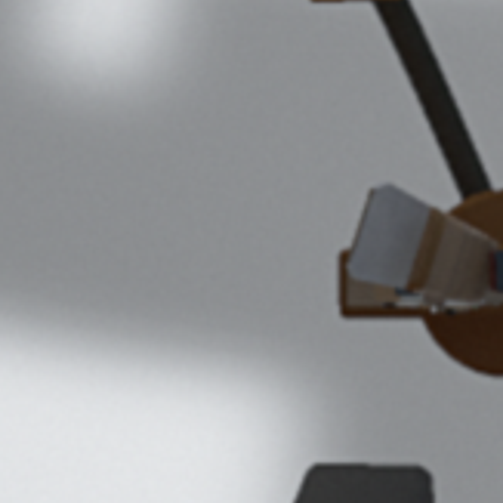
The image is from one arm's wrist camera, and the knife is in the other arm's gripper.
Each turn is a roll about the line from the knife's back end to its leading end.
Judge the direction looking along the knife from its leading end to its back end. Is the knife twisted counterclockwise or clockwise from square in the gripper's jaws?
Clockwise

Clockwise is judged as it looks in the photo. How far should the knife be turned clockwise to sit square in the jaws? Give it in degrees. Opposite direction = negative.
-19

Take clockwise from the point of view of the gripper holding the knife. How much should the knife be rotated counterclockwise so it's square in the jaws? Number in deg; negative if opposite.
-19

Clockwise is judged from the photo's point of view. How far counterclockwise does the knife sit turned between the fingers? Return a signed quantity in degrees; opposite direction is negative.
-19
